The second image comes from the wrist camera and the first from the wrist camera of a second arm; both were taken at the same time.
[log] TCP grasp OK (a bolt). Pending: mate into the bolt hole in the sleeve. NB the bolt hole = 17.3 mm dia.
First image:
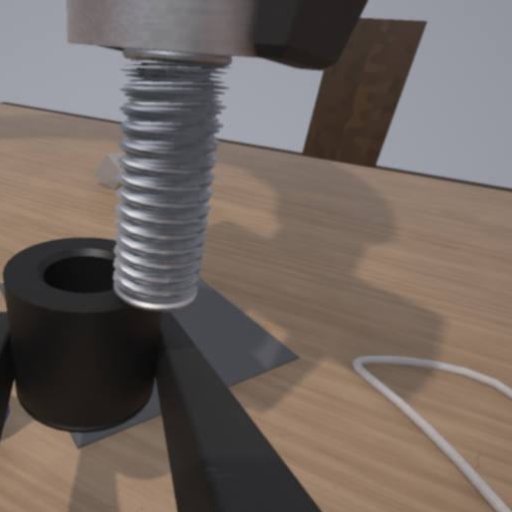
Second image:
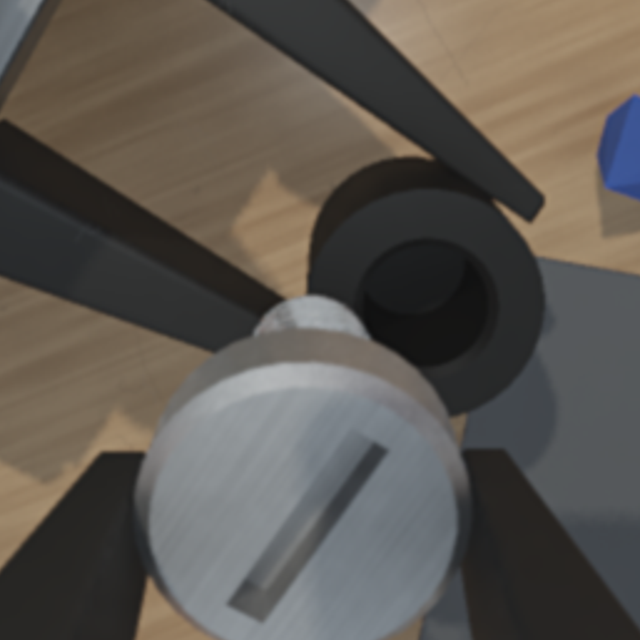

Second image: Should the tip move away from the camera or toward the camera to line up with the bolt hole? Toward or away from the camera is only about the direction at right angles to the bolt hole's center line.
Toward
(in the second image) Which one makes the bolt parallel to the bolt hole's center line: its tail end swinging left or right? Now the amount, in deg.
0°
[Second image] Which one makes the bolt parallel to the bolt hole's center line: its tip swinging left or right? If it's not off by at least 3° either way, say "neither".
neither
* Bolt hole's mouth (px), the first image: (86, 268)
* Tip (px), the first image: (155, 289)
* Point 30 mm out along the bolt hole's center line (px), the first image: (86, 110)
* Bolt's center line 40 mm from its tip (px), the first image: (178, 39)
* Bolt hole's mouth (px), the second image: (426, 310)
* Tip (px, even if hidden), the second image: (311, 349)
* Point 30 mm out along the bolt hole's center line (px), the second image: (452, 389)
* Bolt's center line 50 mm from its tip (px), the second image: (305, 528)
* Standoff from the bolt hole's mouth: 1 mm
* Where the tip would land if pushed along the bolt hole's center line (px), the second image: (312, 347)
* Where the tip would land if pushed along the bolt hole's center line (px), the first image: (154, 294)
